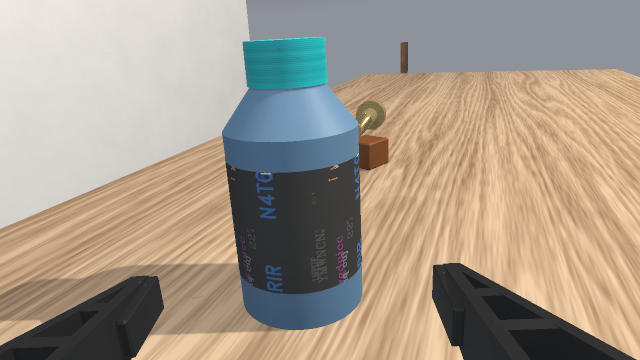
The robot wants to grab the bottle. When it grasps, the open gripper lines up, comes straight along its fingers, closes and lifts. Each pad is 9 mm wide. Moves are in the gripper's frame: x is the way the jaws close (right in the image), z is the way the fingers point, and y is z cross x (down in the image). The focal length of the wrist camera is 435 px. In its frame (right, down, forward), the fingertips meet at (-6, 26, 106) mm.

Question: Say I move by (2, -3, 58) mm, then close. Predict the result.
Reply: It's held firmly, and lifts cleanly.

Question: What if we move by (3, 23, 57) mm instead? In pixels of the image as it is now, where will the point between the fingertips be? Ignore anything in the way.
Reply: (316, 256)

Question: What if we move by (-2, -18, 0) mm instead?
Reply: (280, 219)
